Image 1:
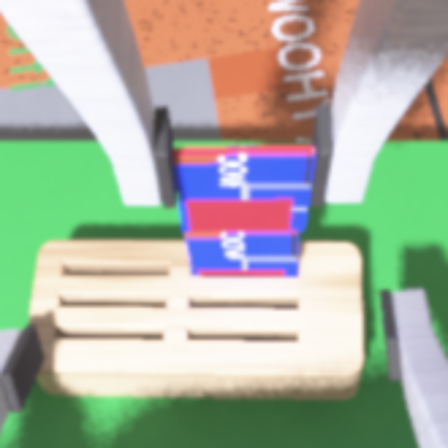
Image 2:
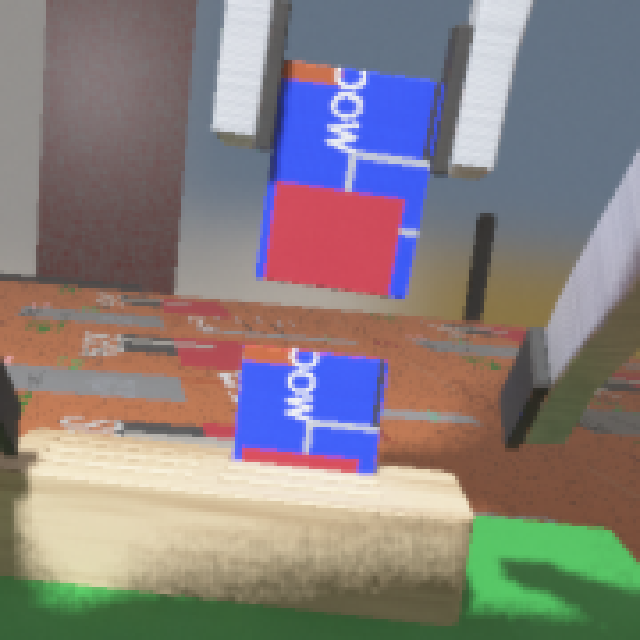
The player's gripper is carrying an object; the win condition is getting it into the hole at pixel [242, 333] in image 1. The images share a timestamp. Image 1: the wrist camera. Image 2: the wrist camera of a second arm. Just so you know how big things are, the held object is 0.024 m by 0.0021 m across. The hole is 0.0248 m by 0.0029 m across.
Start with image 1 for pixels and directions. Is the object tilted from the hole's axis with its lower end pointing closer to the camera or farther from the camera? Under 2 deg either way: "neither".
farther
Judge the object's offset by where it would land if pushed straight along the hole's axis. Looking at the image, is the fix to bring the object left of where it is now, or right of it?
The fix is to bring it left.
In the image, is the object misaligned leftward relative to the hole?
No
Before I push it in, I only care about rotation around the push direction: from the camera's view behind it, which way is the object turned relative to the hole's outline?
Counterclockwise
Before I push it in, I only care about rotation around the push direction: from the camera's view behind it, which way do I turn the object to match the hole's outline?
Clockwise
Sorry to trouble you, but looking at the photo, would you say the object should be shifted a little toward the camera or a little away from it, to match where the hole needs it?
toward
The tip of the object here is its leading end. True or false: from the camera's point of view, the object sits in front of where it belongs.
False
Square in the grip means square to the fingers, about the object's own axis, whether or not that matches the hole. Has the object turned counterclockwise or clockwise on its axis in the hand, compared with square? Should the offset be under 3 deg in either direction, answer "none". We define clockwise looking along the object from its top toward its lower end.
none
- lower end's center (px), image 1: (243, 226)
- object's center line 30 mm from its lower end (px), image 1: (243, 156)
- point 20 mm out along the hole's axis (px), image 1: (238, 296)
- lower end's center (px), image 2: (330, 288)
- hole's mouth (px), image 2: (300, 486)
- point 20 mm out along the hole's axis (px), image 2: (314, 359)
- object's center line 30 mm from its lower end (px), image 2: (361, 86)
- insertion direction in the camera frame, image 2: [-0.09, 0.96, 0.28]
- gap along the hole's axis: 30.2 mm
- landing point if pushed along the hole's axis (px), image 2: (309, 472)
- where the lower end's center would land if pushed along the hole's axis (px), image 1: (248, 290)
